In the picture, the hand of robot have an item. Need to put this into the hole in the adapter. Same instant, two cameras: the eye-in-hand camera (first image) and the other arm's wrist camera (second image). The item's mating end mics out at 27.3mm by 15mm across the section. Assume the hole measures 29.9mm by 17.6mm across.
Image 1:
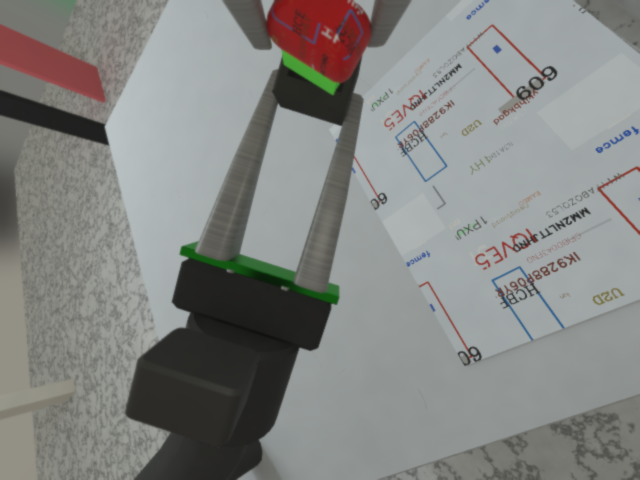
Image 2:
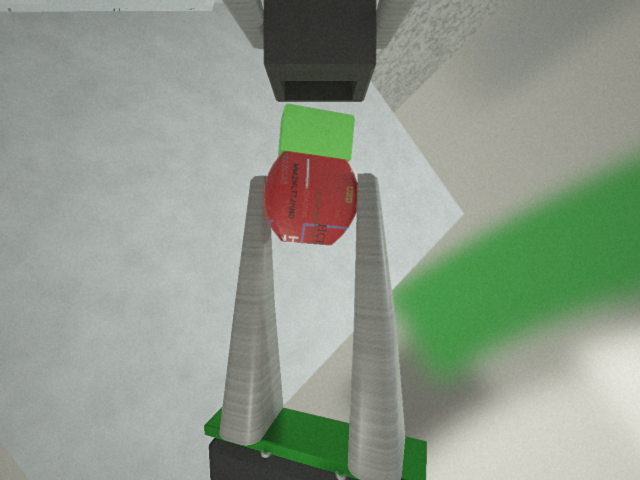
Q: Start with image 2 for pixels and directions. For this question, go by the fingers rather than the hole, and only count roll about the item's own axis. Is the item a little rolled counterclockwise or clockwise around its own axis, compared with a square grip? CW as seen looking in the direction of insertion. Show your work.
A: Across its tip, its midline runs from [284, 110] to [347, 120]
Square in the fingers, that would run from [287, 116] to [348, 114]
So it's rolled about 31° clockwise
So: clockwise
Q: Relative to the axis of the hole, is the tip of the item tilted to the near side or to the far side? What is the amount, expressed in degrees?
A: 0°
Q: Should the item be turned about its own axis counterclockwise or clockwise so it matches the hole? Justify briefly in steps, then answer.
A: Across its tip, its midline runs from [284, 110] to [347, 120]
Matched to the hole, that would run from [284, 112] to [349, 118]
So it's rolled about 12° clockwise
So: counterclockwise
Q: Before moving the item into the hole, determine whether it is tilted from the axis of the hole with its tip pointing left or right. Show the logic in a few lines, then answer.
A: Tip at [317, 115]
50 mm back along its center line: [305, 239]
If it were straight, that would be at [317, 240]
The difference has a component of 11.1 px left
At about 2.47 px/mm, that's 11.1 / 2.47 = 4.5 mm
Its rear end leans asin(4.5 / 50) = 5° that way, so its tip points right
So: right
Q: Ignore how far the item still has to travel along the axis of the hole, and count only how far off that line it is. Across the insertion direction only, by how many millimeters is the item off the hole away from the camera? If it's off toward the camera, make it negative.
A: -4.8 mm
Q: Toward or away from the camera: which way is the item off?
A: Toward the camera
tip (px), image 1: [316, 66]
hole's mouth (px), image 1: [319, 67]
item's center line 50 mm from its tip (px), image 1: [321, 4]
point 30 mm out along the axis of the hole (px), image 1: [315, 36]
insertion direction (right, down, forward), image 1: [0.04, -0.11, 0.99]
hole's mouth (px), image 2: [318, 91]
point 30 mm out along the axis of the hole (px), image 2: [318, 163]
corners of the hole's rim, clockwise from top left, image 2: [280, 81], [357, 81], [352, 99], [285, 99]
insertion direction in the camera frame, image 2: [0.00, -1.00, -0.03]
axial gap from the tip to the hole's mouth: 11.8 mm
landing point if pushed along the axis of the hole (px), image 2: [316, 85]
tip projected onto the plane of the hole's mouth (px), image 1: [317, 76]
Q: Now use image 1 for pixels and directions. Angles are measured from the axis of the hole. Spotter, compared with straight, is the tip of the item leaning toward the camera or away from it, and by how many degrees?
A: Away from the camera, 2°
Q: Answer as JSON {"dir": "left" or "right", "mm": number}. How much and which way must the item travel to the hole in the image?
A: {"dir": "right", "mm": 1.4}
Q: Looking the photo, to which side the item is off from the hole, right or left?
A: Left
